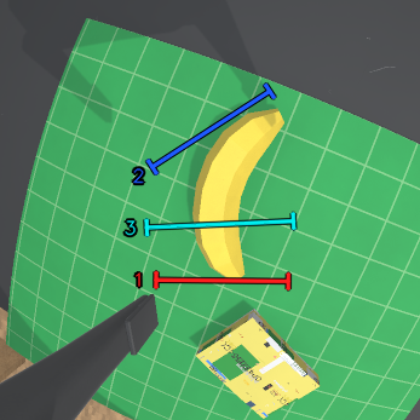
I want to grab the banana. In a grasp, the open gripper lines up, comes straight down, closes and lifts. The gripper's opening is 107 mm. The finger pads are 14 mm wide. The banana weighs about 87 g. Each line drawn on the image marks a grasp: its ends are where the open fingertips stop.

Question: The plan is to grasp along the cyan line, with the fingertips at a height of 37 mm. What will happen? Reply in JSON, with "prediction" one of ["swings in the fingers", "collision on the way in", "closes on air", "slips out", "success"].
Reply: {"prediction": "closes on air"}
